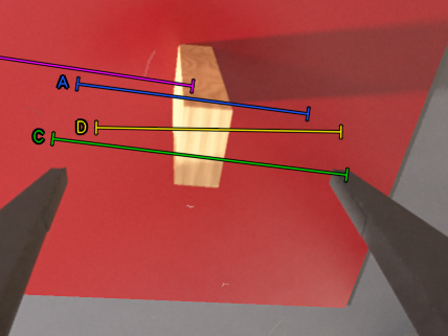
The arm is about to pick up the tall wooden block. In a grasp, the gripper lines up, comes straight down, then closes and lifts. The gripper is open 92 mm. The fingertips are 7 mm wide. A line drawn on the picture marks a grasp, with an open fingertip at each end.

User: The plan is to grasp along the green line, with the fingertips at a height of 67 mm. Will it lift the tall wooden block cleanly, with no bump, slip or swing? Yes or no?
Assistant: No
